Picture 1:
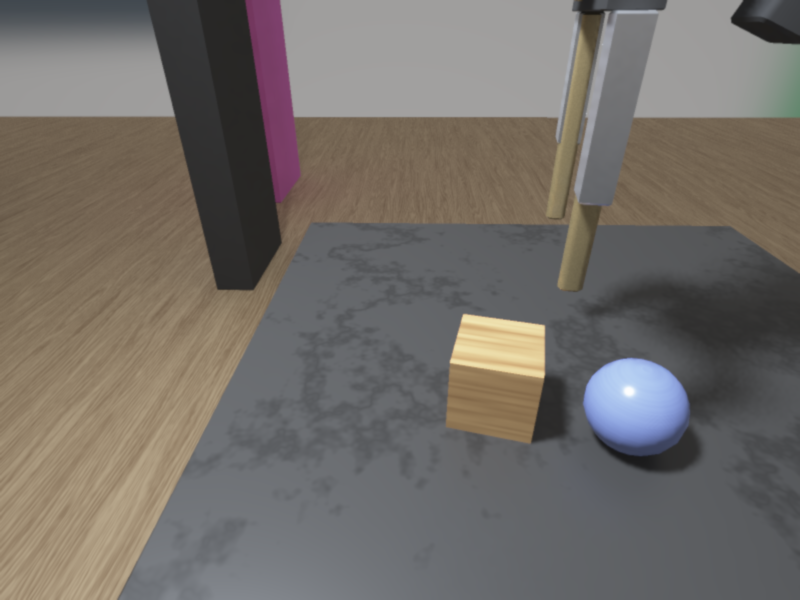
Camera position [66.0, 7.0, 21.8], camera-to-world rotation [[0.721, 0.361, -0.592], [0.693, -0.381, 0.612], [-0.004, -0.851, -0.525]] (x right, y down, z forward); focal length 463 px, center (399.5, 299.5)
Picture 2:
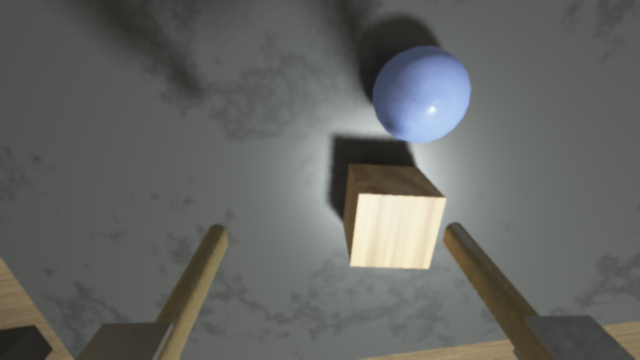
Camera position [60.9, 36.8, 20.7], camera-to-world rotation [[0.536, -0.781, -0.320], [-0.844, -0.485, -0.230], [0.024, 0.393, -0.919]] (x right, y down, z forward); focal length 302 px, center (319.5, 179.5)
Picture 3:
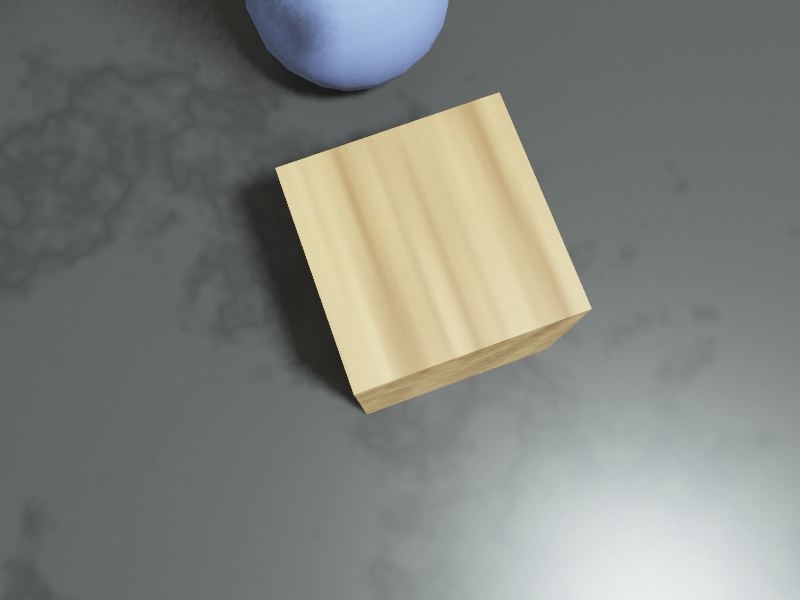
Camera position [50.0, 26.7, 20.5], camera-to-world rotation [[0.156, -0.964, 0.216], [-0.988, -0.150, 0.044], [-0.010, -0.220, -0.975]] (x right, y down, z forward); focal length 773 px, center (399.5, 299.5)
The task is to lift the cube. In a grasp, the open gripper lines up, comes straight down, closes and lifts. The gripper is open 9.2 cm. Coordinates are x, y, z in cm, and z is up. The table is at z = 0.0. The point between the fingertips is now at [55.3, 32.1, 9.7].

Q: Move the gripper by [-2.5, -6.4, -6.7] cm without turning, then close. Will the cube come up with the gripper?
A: Yes
